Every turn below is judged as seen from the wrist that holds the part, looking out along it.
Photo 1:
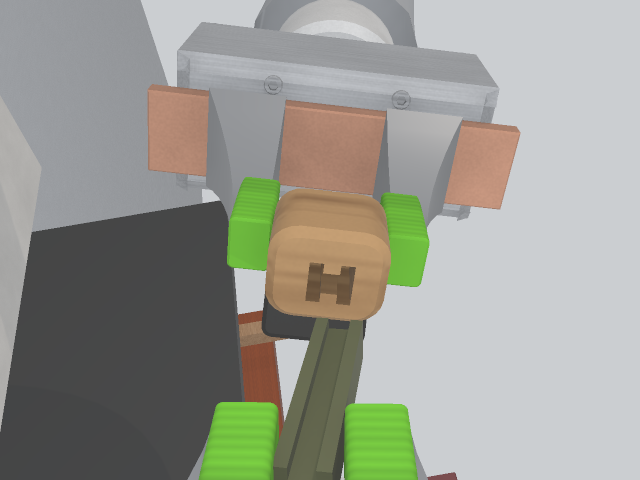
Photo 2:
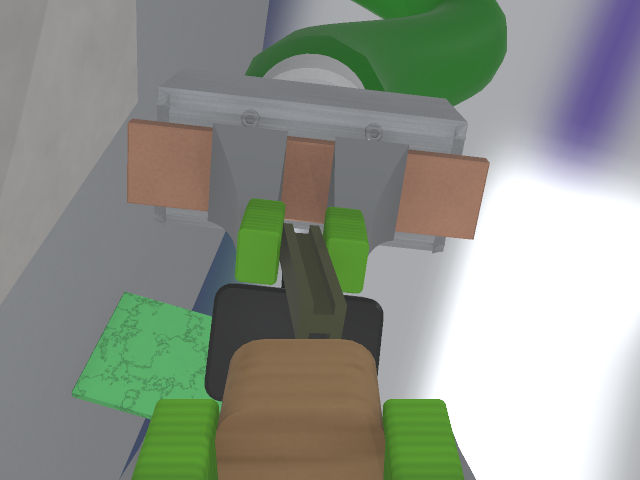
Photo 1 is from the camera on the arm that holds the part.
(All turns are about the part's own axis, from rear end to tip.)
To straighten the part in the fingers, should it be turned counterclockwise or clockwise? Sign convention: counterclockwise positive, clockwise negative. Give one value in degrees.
-2
